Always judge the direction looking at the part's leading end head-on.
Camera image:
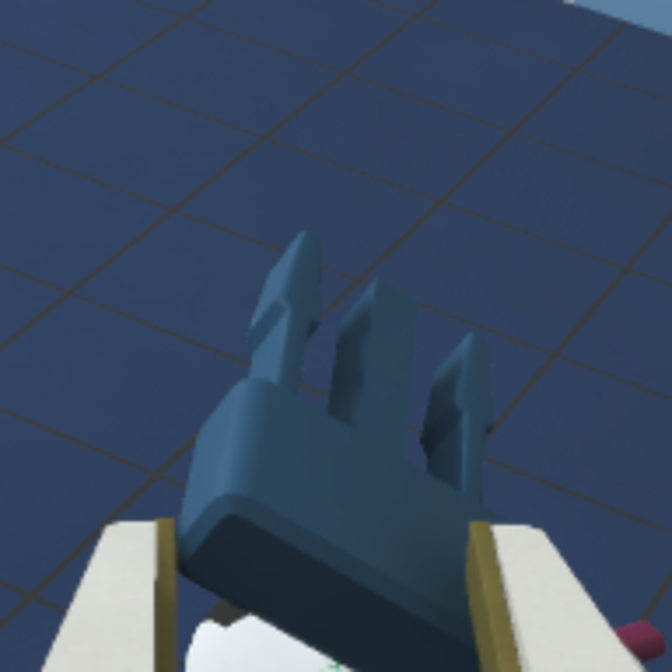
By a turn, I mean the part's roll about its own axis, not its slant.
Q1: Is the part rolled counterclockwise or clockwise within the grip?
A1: counterclockwise

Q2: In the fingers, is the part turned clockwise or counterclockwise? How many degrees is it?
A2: counterclockwise, 30 deg
